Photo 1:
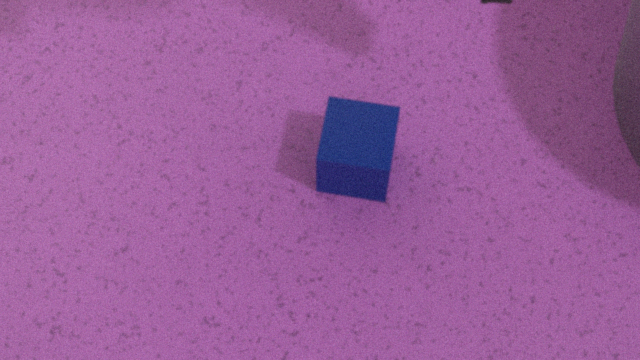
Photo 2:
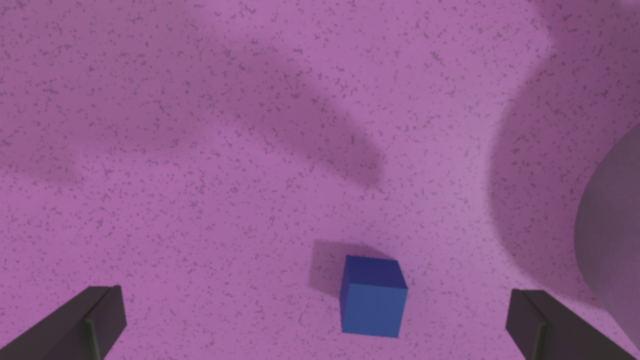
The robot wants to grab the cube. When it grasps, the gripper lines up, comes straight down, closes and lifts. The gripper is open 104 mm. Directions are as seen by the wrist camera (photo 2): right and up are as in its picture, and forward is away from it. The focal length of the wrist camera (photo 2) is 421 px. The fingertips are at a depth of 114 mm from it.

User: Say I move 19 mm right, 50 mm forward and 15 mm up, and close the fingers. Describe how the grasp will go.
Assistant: The fingers miss it, and close on air.
